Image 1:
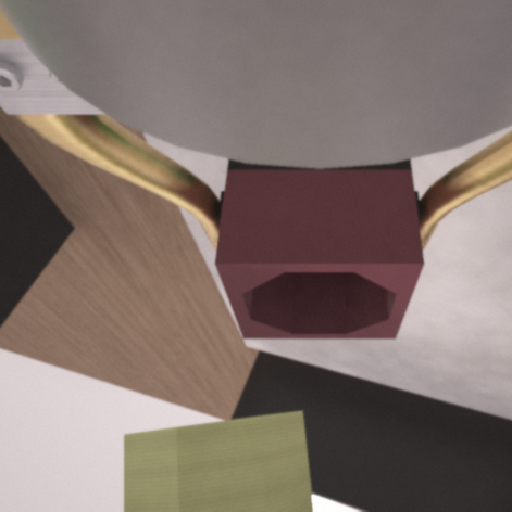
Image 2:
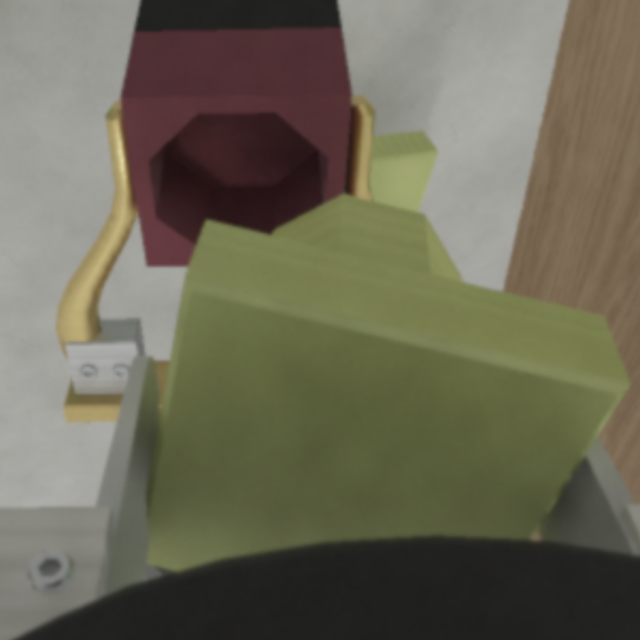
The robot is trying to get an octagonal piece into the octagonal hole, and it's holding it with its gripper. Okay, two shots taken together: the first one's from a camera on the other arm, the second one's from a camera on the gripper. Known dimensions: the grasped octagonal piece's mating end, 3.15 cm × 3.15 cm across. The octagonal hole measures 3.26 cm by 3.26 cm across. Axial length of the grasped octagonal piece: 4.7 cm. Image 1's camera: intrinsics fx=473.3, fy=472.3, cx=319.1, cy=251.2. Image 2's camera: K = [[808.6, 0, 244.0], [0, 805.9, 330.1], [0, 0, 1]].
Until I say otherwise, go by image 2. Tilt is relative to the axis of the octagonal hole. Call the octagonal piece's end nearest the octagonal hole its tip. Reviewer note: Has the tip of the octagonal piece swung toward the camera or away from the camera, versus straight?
The tip has swung 13° away from the camera.
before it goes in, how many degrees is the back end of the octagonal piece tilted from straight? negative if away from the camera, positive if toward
+13°
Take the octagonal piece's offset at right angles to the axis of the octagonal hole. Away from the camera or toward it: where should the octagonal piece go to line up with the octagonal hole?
Toward it
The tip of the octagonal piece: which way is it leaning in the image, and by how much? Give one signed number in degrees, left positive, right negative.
-6°
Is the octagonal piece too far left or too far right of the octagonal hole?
right
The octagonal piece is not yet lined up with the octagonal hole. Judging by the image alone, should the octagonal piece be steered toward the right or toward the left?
Toward the left
